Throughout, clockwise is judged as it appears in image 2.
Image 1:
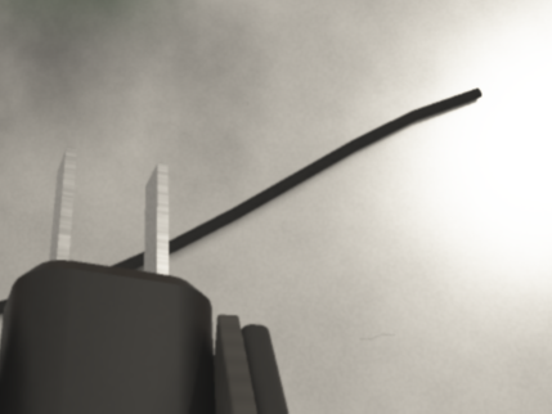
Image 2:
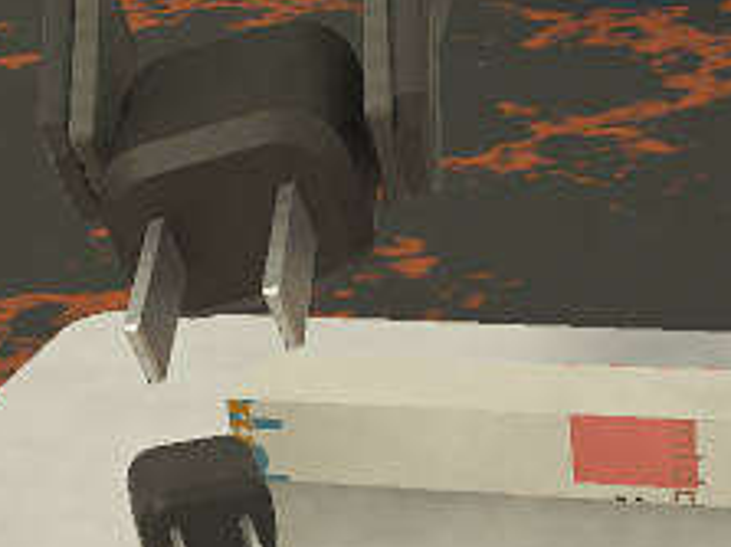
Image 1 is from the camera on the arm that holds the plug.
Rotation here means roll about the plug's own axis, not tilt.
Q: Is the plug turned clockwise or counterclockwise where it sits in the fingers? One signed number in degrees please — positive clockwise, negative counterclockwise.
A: -12.2
